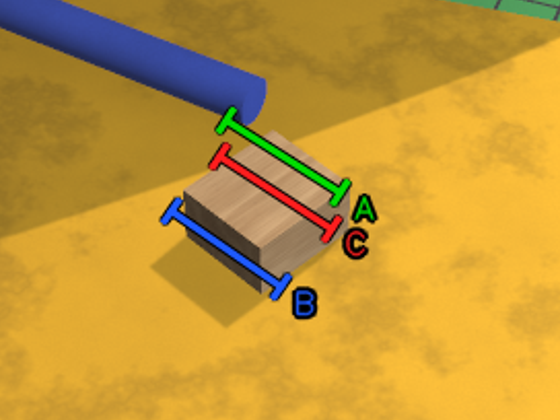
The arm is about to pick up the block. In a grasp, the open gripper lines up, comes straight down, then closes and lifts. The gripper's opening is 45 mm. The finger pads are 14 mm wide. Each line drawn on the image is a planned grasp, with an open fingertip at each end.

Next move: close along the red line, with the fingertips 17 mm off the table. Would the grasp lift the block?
Yes
